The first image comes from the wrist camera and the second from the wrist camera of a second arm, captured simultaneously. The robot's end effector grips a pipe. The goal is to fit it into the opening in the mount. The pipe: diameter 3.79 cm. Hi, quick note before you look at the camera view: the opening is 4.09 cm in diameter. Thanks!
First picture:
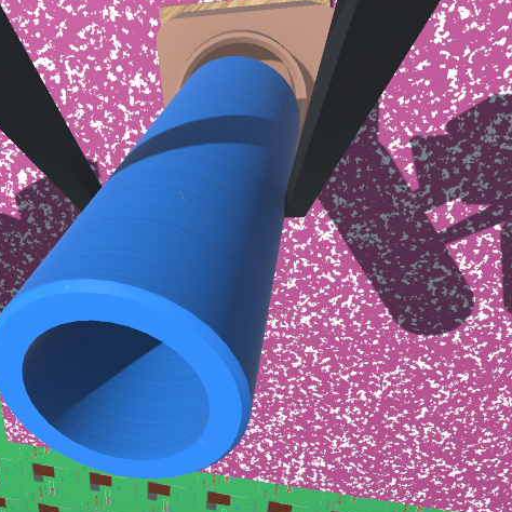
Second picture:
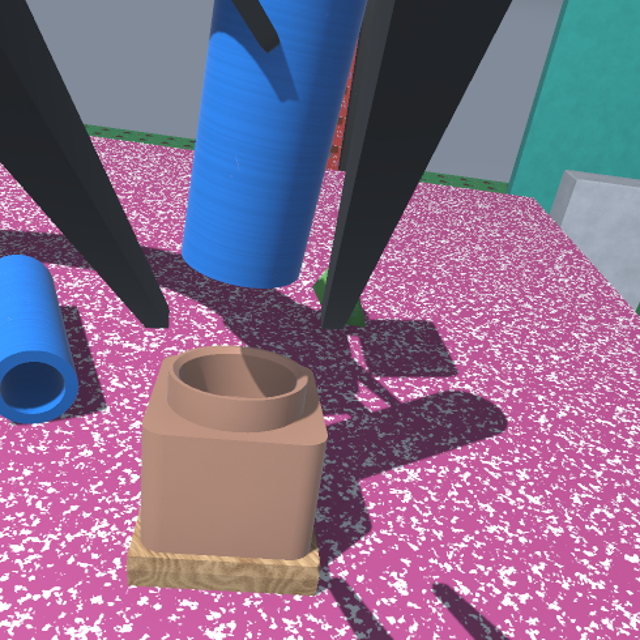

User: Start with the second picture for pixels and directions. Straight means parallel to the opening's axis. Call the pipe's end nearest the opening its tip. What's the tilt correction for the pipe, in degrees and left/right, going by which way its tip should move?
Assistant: 6° right
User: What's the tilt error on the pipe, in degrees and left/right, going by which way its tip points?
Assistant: 6° left
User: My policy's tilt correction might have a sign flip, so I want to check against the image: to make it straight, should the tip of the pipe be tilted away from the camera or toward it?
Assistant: The tip should be tilted toward the camera.
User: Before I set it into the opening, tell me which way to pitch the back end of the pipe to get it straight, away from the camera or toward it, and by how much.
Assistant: Away from the camera by 10°
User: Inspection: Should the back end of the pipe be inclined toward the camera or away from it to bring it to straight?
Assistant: The back end should be inclined 10° away from the camera.
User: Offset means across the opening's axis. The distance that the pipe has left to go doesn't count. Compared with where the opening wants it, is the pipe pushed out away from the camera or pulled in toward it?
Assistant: Pulled in
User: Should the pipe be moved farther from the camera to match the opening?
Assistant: Yes
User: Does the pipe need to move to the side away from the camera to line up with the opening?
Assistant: Yes
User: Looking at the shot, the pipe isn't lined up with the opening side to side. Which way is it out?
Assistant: Left
